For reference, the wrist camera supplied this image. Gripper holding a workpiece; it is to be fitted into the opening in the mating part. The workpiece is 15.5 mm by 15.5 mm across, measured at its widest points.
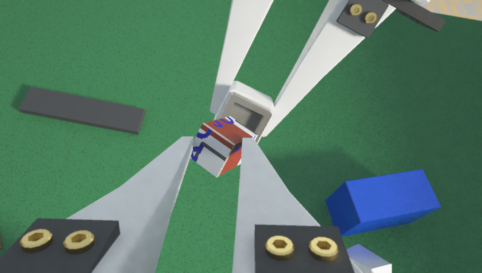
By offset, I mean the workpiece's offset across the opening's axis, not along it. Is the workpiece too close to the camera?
Yes.
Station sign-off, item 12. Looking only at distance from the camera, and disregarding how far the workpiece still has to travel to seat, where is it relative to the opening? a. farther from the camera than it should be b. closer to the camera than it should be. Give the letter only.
b
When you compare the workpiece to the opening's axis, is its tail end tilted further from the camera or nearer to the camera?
nearer
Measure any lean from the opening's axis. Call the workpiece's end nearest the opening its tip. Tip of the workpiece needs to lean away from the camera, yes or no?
No
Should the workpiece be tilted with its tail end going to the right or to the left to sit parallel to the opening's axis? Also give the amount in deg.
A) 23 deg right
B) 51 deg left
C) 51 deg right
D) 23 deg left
A
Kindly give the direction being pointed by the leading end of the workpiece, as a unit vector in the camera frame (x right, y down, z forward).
[0.41, -0.17, 0.90]
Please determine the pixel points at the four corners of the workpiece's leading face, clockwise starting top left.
(230, 116), (257, 134), (242, 162), (215, 144)
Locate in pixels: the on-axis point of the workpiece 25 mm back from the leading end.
(209, 150)
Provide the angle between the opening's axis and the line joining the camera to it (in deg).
20 deg
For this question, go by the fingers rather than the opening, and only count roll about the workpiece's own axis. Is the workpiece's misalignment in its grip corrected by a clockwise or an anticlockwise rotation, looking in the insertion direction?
Anticlockwise
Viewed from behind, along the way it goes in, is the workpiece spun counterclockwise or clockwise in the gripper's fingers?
clockwise
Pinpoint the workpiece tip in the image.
(236, 139)
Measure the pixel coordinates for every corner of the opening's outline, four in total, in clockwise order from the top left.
(234, 101), (264, 116), (249, 143), (220, 129)
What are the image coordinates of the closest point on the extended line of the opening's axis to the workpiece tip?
(241, 141)
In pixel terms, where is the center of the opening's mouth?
(242, 123)
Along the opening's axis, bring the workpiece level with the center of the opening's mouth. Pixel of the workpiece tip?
(238, 120)
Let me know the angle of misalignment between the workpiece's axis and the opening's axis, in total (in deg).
25 deg
